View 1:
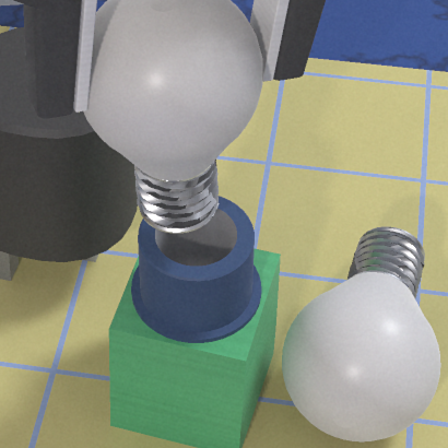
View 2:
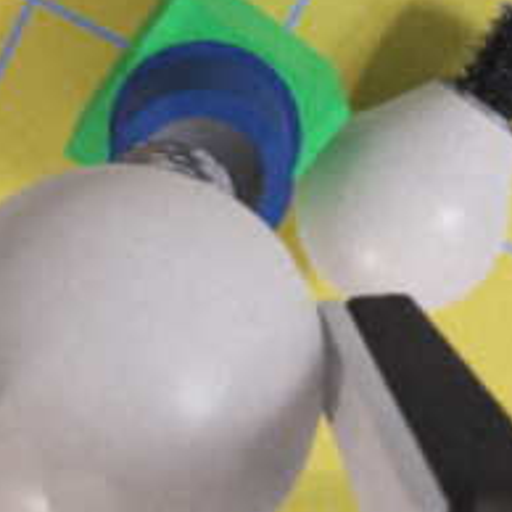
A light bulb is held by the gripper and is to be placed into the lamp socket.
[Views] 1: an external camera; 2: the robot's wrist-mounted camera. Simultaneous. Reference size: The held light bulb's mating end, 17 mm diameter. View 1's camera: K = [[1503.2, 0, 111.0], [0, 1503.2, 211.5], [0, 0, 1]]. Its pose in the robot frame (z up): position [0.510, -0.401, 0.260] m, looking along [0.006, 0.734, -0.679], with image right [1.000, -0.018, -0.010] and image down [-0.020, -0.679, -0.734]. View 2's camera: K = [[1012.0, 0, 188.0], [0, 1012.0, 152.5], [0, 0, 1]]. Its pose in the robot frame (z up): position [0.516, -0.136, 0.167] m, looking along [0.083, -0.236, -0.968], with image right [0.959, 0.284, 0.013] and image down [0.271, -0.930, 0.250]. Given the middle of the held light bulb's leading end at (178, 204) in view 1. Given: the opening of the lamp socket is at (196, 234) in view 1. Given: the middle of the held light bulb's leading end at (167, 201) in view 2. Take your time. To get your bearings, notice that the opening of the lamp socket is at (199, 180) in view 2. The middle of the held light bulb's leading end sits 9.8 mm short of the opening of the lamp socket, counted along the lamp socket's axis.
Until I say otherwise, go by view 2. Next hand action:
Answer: Tilt the light bulb's tail end 2 degrees to the right, pivoting on its leading end. Move the light bulb 0.36 cm to the right and 0.05 cm away from the viewer. Then guide it straight in.
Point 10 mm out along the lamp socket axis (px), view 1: (195, 203)
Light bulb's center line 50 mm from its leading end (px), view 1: (165, 25)
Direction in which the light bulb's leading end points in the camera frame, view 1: [0.08, 0.65, 0.76]
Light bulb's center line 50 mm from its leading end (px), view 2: (95, 452)
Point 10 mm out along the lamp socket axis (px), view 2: (196, 210)
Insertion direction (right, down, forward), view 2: [0.05, -0.33, 0.94]
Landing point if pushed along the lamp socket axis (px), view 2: (172, 173)
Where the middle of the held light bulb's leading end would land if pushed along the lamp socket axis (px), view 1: (178, 235)
